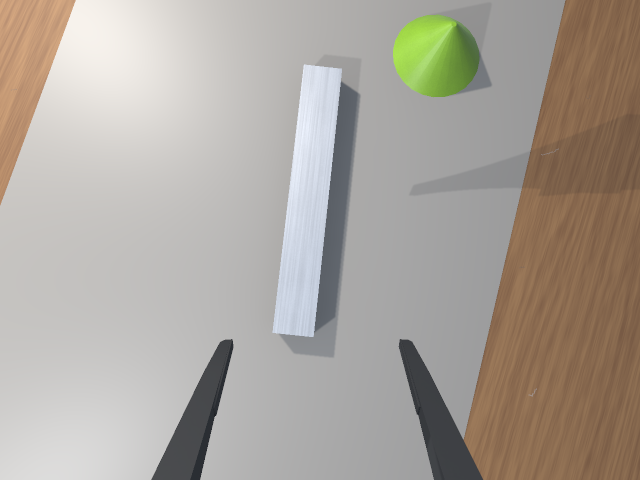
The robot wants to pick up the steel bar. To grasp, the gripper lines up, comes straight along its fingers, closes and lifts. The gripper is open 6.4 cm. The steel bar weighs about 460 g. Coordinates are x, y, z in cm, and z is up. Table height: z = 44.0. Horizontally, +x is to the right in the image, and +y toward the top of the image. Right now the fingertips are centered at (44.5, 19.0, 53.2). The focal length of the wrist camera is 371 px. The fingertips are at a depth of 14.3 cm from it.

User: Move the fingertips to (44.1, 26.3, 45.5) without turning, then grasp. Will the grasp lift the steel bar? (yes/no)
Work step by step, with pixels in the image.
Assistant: Open fingertips: (255, 197) and (359, 197)
Their height above the table: 1.5 cm
Way in: clear.
The fingers overlap it by 0.1 cm from their tips.
They meet a corner or a slope.
That's too steep for friction to hold.
Answer: no

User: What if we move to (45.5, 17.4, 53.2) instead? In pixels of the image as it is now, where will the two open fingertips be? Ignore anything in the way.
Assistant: (258, 385) and (425, 385)

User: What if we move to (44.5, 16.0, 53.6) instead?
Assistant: (229, 426) and (402, 425)
